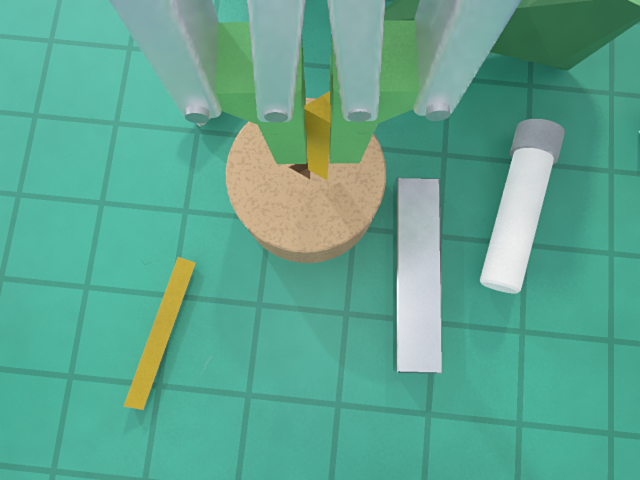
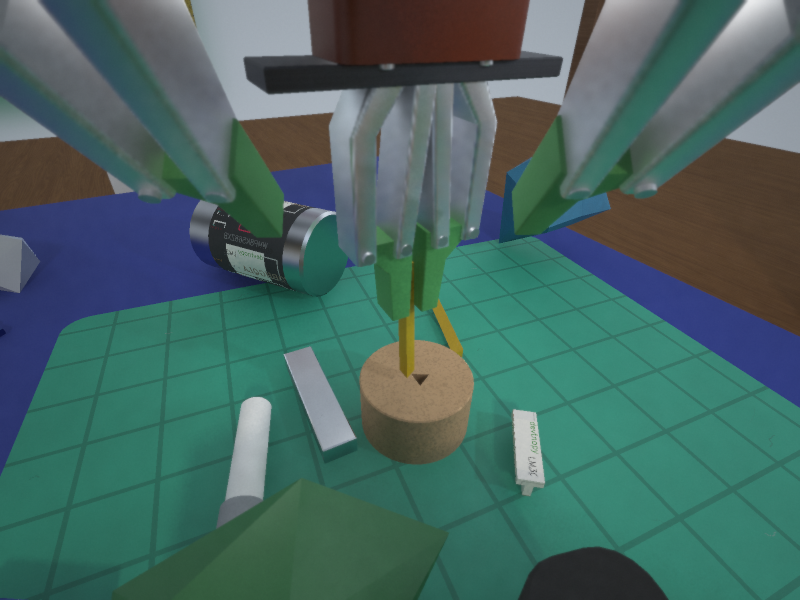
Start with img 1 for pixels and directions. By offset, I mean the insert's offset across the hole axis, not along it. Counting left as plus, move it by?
6.1 mm
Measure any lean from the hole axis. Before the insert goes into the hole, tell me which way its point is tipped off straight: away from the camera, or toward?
Away
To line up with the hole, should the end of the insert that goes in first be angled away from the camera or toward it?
toward
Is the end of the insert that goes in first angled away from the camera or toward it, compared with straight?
away
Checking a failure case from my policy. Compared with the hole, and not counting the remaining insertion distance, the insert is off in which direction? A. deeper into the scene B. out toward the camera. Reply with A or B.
B
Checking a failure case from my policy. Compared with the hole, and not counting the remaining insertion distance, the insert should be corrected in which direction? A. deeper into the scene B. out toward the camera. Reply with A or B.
A
